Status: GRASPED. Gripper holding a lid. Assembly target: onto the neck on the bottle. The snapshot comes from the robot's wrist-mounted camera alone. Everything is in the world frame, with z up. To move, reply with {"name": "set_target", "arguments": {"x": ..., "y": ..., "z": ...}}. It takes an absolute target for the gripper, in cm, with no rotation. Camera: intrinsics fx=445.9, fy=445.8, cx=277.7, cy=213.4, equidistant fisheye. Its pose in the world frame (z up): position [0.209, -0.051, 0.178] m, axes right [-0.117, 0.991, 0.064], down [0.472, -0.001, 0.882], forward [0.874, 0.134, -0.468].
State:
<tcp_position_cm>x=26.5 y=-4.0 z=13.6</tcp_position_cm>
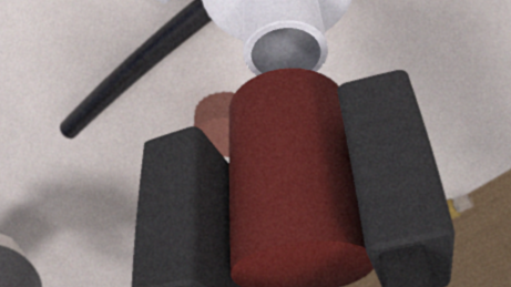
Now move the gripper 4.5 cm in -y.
{"name": "set_target", "arguments": {"x": 26.5, "y": -8.5, "z": 13.6}}
